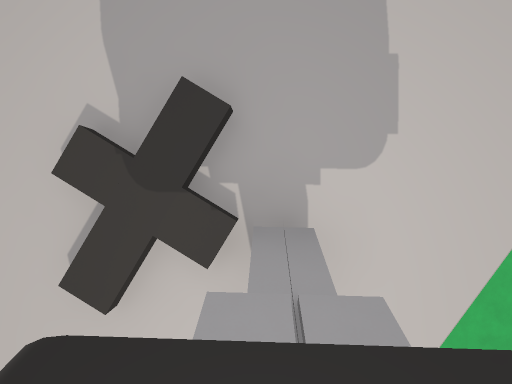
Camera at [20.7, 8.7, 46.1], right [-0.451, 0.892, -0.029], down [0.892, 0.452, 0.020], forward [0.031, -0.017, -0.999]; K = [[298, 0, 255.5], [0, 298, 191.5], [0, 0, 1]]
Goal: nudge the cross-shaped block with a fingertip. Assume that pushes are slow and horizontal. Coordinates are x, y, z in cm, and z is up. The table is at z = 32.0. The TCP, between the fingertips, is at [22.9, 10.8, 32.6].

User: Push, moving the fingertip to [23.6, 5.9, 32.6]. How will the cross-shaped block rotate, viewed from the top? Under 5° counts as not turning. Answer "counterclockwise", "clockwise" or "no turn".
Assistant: no turn
